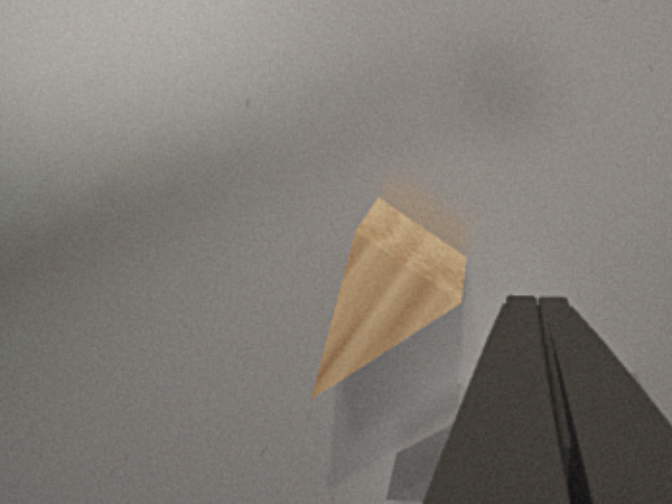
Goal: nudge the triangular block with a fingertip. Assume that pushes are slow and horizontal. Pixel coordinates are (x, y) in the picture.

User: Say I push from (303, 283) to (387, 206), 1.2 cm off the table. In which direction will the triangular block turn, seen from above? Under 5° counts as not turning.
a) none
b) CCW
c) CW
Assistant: c
